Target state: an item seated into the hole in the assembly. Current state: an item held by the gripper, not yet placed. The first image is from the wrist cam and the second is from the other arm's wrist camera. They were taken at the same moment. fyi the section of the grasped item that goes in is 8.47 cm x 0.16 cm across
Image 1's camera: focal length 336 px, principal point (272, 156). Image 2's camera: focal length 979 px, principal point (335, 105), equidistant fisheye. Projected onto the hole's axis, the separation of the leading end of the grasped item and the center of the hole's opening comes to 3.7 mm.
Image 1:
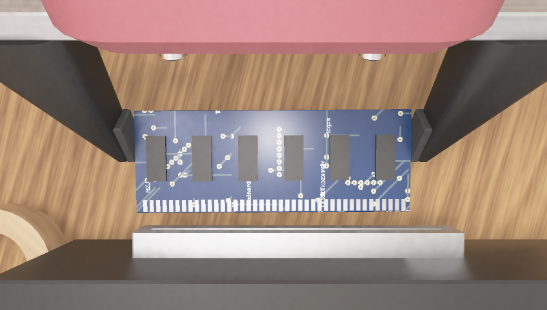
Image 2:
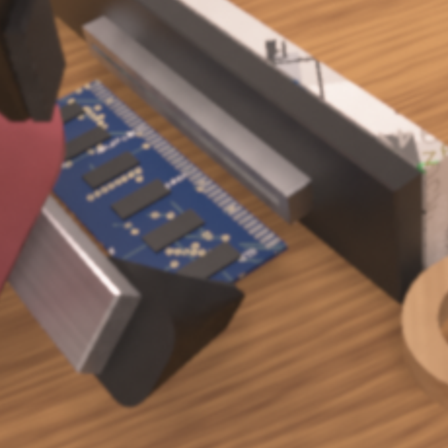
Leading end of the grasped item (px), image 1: (273, 211)
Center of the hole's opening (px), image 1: (297, 228)
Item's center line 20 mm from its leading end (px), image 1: (272, 147)
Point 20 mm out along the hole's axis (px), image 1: (297, 160)
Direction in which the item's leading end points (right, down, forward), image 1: [0.01, 1.00, 0.06]
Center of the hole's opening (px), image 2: (173, 115)
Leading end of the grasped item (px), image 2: (181, 155)
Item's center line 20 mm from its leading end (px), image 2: (114, 193)
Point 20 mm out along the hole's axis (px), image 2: (107, 153)
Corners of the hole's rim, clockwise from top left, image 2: (93, 44), (274, 196), (275, 203), (95, 50)
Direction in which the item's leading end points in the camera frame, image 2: [0.75, -0.44, 0.49]
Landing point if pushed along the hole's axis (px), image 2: (193, 148)
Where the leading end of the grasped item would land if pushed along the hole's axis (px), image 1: (273, 223)

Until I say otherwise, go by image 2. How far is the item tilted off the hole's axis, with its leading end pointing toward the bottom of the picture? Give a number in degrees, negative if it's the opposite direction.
1.4

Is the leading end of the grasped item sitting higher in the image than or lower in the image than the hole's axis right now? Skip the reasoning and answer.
Lower

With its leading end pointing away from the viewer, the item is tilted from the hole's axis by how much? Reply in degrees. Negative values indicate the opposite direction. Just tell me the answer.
1.7

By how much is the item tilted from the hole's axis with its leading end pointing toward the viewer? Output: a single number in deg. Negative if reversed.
-1.7
